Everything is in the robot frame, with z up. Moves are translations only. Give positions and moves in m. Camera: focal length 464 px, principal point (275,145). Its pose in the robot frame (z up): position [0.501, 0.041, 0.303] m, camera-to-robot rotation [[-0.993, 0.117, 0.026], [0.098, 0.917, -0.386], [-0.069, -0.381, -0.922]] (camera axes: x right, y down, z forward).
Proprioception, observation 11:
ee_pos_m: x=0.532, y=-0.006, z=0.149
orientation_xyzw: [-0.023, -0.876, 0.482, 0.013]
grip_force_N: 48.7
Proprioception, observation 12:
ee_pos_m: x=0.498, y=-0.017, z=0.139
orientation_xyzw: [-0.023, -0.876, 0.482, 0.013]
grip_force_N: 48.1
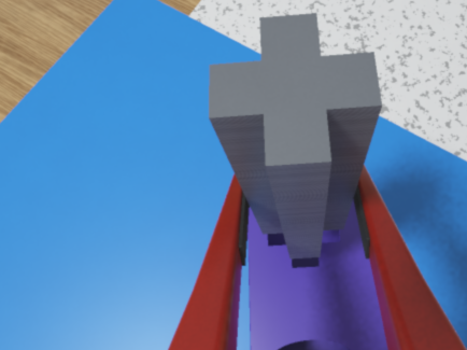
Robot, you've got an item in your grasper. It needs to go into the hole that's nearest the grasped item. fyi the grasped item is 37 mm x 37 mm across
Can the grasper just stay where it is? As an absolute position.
x=0.498, y=-0.017, z=0.139
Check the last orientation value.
[-0.023, -0.876, 0.482, 0.013]
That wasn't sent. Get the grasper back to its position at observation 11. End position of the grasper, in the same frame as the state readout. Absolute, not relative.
x=0.532, y=-0.006, z=0.149
